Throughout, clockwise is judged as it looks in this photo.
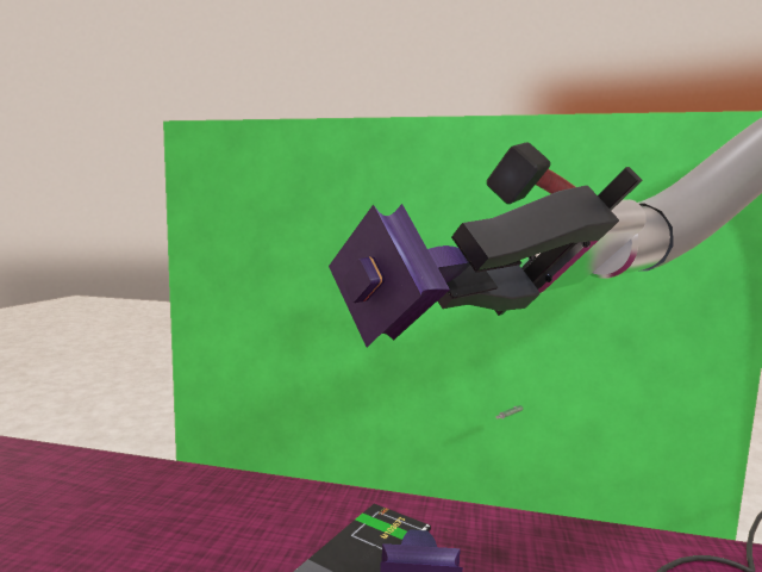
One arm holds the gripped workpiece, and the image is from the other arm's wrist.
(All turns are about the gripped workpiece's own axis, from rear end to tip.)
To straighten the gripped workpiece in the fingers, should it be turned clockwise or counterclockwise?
Counterclockwise
